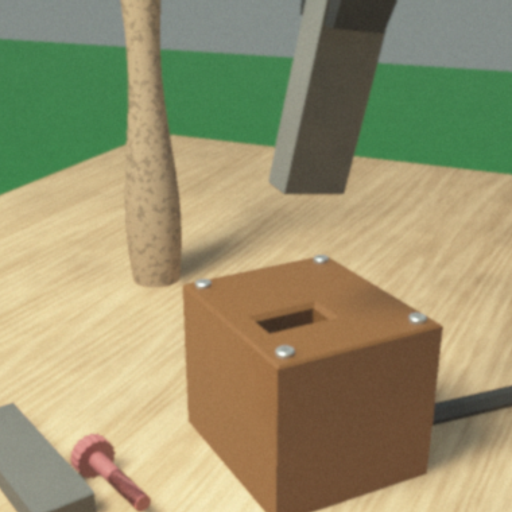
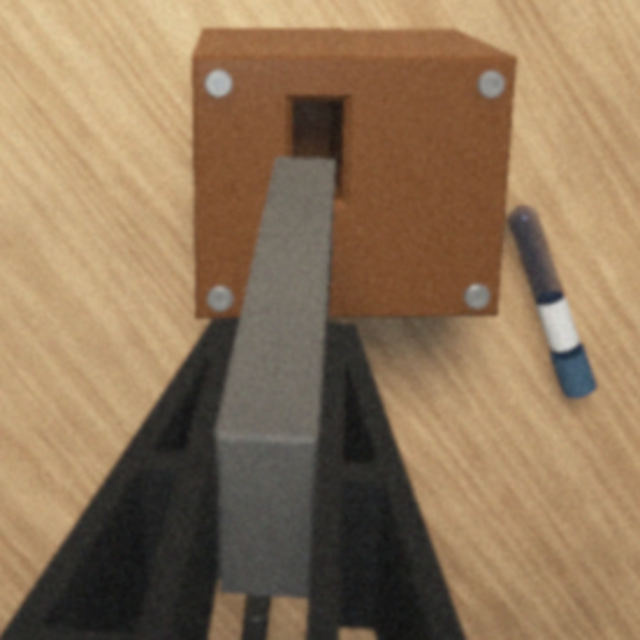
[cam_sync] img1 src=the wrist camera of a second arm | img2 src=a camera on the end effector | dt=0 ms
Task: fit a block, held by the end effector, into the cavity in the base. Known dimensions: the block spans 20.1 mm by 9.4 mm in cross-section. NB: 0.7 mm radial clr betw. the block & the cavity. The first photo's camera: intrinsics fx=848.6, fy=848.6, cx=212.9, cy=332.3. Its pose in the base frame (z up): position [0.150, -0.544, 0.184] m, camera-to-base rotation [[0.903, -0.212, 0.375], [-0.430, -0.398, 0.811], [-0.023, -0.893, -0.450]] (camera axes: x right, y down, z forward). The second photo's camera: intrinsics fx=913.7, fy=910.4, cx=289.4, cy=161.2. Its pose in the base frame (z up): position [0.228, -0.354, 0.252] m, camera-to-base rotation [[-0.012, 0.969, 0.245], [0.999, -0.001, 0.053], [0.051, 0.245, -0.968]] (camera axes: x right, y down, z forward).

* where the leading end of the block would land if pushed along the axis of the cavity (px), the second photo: [290, 152]
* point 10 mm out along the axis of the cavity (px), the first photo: [293, 287]
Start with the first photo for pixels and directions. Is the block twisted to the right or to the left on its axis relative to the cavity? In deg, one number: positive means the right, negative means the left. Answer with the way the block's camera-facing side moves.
0
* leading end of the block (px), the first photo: [306, 189]
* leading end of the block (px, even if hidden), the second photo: [304, 214]
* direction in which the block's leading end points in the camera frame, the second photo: [0.07, -0.39, 0.92]
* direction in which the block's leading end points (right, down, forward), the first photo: [-0.17, 0.86, 0.48]
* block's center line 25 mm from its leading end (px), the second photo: [294, 294]
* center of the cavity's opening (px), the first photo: [293, 316]
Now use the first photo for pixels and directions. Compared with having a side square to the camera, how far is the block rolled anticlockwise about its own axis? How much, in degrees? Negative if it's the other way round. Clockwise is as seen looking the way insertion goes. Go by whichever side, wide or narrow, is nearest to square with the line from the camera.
35
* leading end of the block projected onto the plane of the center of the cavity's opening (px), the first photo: [302, 323]
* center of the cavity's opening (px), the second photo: [318, 152]
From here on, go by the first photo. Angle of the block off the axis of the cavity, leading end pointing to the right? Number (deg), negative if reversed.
-11
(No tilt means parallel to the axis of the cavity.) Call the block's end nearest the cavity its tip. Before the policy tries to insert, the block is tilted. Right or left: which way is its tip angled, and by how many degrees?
Left, 11 degrees
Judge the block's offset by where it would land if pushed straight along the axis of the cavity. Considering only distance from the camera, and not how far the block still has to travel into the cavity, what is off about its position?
It is too close to the camera
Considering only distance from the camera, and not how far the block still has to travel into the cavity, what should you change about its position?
Move it farther from the camera
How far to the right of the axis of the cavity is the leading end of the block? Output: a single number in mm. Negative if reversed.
2.9
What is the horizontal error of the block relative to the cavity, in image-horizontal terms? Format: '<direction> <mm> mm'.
right 2.9 mm
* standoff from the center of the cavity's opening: 42.8 mm
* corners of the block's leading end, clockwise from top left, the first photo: [269, 183], [326, 183], [342, 194], [284, 194]
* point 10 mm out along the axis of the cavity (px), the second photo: [322, 164]
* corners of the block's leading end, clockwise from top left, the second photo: [278, 158], [332, 160], [329, 267], [277, 264]
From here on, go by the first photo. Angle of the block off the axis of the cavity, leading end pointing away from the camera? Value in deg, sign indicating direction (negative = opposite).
1
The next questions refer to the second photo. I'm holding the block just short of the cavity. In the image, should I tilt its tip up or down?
Down
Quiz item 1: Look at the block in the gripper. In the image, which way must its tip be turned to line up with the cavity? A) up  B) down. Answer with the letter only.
B
